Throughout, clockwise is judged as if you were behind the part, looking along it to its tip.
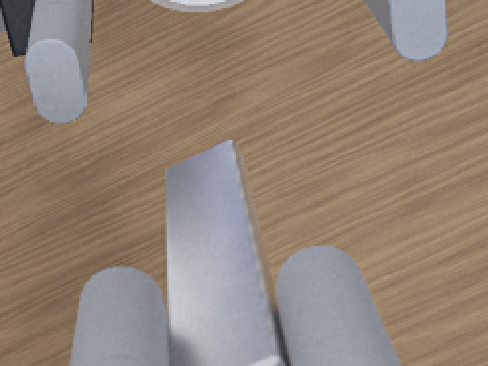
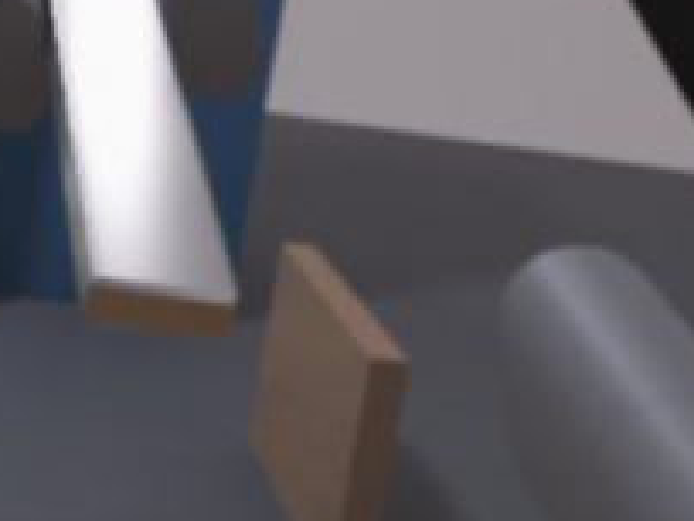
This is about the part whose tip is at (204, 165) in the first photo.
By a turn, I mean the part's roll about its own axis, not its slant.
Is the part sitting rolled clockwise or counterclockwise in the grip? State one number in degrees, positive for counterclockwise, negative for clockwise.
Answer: +20

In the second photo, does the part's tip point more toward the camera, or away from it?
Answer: Toward

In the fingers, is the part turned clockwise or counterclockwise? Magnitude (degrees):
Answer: 20 degrees counterclockwise
